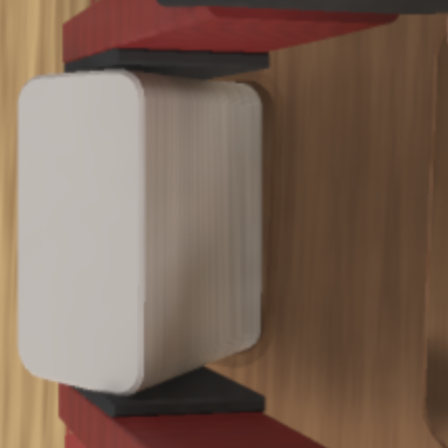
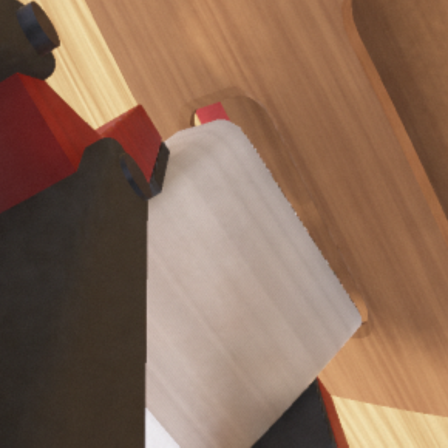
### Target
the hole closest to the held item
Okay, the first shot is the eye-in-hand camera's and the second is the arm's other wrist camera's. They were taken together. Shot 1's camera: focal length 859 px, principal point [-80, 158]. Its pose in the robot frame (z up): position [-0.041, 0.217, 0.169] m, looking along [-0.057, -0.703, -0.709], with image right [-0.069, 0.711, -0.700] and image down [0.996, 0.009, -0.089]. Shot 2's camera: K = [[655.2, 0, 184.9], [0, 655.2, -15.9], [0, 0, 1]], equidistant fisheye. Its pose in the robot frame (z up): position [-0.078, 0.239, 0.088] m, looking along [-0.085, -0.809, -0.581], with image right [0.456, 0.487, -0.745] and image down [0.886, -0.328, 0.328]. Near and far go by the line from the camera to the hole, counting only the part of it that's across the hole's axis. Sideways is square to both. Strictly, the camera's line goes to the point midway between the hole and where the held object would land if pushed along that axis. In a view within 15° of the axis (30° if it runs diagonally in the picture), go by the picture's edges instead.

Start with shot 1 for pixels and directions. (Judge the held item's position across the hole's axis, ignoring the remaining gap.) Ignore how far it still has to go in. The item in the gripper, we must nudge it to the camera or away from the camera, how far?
Away from the camera, 1.6 mm.

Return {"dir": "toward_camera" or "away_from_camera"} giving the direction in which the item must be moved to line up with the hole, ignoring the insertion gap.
{"dir": "away_from_camera"}

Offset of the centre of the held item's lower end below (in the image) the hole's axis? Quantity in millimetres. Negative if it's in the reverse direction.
0.0

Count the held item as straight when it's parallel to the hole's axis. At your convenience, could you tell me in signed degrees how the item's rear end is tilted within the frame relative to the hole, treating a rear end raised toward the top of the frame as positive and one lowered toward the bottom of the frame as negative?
-6°

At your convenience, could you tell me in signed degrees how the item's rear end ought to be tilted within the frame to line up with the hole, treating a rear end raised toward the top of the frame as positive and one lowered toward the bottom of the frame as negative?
+6°
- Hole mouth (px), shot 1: [199, 213]
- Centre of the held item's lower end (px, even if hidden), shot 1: [201, 214]
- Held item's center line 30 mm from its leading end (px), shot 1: [104, 226]
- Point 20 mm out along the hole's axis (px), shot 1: [139, 208]
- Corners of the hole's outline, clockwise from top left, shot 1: [146, 84], [273, 77], [260, 360], [132, 338]
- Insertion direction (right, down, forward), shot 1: [0.70, 0.09, 0.71]
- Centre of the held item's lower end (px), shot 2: [268, 230]
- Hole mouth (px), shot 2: [272, 223]
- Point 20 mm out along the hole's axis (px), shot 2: [185, 288]
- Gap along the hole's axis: 2.3 mm
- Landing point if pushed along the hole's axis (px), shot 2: [278, 223]
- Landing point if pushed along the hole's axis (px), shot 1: [208, 214]

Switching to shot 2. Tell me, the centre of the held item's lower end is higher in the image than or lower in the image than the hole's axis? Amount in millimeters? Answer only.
Lower, 0.6 mm

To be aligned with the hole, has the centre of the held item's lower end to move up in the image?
Yes
